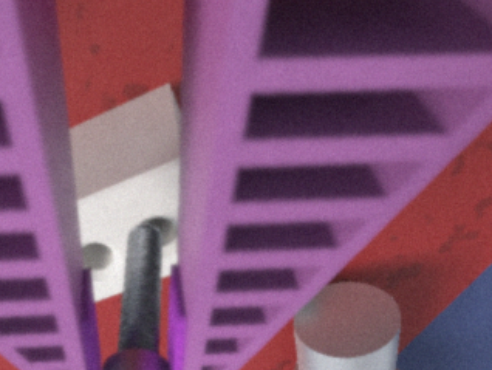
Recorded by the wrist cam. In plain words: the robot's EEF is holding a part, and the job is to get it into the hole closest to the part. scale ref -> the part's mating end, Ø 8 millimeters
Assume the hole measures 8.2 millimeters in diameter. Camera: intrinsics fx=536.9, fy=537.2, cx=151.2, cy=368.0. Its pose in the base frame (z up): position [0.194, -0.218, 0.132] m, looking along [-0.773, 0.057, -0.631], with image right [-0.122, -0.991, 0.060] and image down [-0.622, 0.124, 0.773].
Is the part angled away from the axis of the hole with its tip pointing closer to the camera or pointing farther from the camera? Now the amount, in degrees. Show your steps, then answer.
Tip at (145, 237)
30 mm back along its center line: (139, 340)
If it were straight, that would be at (153, 338)
The difference has a component of 1.1 px farther from the camera
At about 3.65 px/mm, that's 1.1 / 3.65 = 0.3 mm
Its back end leans asin(0.3 / 30) = 1° that way, so its tip points closer to the camera
So: 1° closer

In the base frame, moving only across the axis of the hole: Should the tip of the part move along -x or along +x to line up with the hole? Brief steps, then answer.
Move right ≈ 3.1 mm, along [-0.04, -1.00, 0.00]
Move farther from the camera ≈ 1.6 mm, along [-1.00, 0.04, 0.00]
x: 3.1 × -0.04 + 1.6 × -1.0 = -1.7 mm
So: -x

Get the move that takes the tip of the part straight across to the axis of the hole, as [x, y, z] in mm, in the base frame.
[-1.7, -3.0, 0.0]

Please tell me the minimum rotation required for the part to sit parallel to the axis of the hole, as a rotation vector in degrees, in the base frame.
[5, 0, 0]

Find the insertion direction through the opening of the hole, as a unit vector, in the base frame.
[0.00, 0.00, -1.00]

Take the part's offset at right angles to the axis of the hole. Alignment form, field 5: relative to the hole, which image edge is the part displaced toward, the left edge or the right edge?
Left edge

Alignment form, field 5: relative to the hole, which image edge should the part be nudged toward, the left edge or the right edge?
Right edge

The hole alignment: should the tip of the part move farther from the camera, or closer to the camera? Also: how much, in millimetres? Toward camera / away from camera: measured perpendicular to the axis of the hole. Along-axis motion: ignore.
1.6 mm farther

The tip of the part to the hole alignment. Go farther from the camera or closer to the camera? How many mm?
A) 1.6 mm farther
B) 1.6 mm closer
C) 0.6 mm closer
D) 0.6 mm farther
A

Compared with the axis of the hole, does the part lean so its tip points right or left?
Right

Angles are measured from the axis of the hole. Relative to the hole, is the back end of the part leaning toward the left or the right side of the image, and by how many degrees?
Toward the left side, 5 degrees
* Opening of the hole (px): (159, 238)
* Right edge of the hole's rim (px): (177, 236)
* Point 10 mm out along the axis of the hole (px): (162, 267)
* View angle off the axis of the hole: 37°
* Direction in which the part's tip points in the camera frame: [0.03, -0.79, 0.62]
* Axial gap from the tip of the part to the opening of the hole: 1.4 mm
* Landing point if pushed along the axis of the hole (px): (144, 233)
